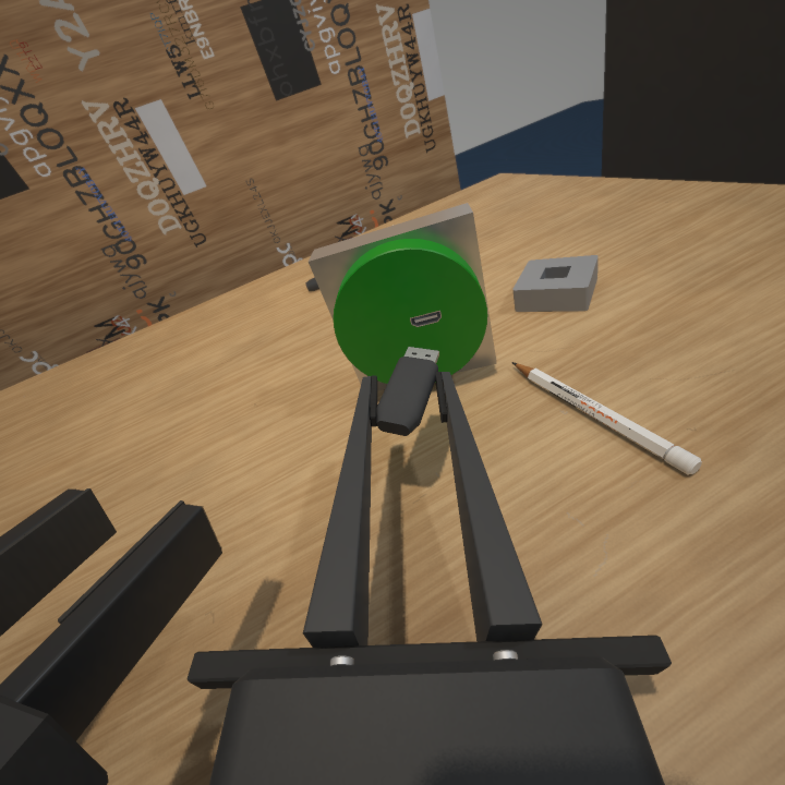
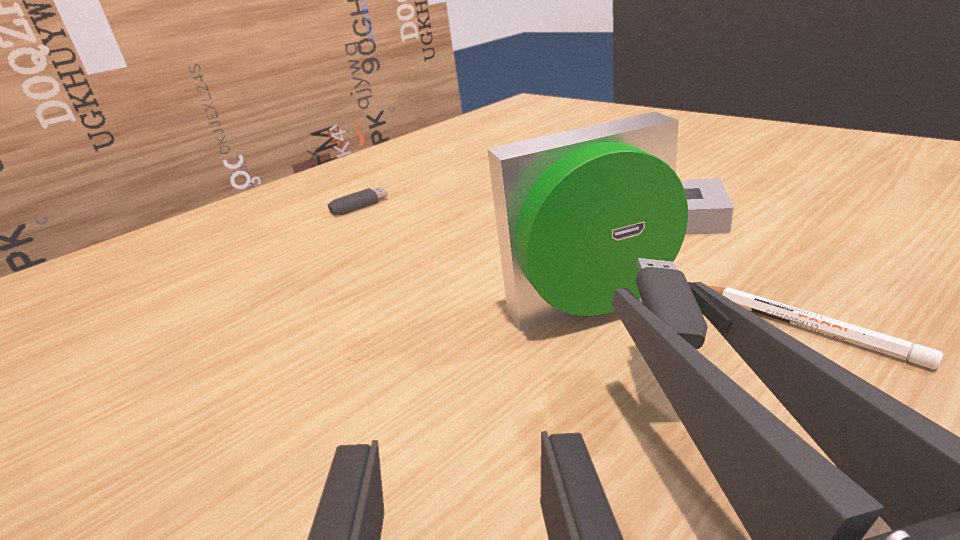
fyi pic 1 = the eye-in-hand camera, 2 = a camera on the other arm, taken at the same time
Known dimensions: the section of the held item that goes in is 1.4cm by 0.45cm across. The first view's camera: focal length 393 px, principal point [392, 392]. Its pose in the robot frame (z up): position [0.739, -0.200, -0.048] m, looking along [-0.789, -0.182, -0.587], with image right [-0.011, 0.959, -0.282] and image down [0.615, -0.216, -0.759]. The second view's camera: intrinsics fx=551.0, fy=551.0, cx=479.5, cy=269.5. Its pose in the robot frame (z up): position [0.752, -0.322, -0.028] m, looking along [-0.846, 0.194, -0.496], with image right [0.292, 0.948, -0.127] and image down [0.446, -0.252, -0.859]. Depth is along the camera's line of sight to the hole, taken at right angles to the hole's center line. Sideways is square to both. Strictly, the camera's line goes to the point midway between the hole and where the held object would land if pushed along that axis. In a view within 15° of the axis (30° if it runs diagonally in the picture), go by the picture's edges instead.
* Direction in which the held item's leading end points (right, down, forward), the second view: [0.04, -0.57, 0.82]
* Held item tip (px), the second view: [654, 264]
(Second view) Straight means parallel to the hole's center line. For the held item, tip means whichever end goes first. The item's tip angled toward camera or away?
away
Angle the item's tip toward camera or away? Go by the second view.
toward
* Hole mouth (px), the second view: [628, 231]
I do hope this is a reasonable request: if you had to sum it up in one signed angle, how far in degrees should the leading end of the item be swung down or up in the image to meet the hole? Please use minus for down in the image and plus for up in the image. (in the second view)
-17°
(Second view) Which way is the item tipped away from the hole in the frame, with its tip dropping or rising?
rising
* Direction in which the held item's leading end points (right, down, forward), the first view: [0.31, -0.71, 0.63]
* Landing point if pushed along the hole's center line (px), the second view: [621, 238]
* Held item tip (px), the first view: [423, 352]
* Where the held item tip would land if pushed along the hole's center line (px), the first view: [421, 325]
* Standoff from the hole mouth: 24.8 mm
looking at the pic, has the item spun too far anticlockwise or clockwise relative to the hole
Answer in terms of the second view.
clockwise
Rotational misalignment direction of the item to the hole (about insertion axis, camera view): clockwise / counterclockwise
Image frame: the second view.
clockwise
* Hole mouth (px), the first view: [426, 319]
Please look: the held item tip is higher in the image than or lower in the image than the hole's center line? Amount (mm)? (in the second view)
4.0 mm lower
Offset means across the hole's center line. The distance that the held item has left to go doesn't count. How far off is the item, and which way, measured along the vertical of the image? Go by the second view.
4.0 mm toward the bottom
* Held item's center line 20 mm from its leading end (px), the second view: [666, 295]
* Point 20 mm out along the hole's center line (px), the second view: [654, 251]
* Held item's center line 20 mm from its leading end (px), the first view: [411, 383]
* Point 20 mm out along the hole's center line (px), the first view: [428, 340]
